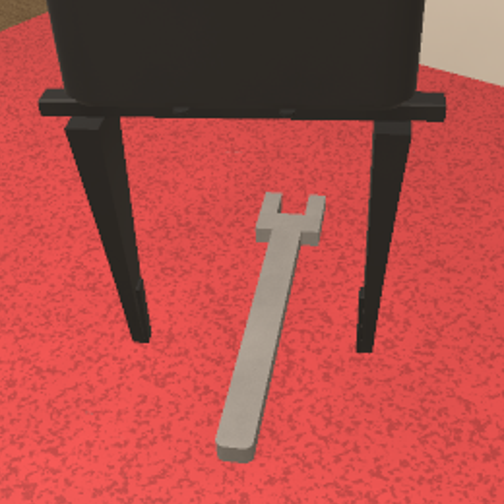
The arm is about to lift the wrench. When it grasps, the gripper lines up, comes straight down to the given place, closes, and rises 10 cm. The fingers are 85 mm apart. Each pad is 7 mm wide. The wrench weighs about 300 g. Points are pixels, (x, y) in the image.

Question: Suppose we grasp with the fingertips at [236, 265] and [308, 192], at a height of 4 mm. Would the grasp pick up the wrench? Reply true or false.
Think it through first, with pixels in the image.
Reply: Way in: clear.
The fingers overlap it by 6 mm from their tips.
Width at the pads: 22 mm
Once gripped, the pads press on it about 20° from head-on.
Weight: about 300 g
Center of mass: [272, 294], 63 mm horizontally from the middle of where it's gripped
The pads can hold that.
Answer: true
